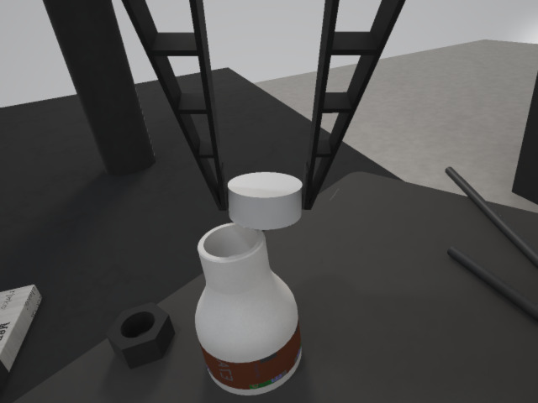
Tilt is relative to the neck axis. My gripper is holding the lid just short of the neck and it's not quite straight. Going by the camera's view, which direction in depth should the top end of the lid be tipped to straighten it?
Toward the camera

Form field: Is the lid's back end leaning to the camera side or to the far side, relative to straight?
The back end leans 6° to the far side.

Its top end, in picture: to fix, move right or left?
left

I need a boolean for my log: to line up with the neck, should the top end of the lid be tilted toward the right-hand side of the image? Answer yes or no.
no

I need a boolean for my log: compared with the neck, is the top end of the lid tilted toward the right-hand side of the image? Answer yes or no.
yes

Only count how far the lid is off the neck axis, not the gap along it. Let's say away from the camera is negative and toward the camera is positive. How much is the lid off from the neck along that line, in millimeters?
-10.6 mm

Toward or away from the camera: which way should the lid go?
Toward the camera

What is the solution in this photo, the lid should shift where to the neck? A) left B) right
A

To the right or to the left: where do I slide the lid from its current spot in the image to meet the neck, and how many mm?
To the left, 15.0 mm
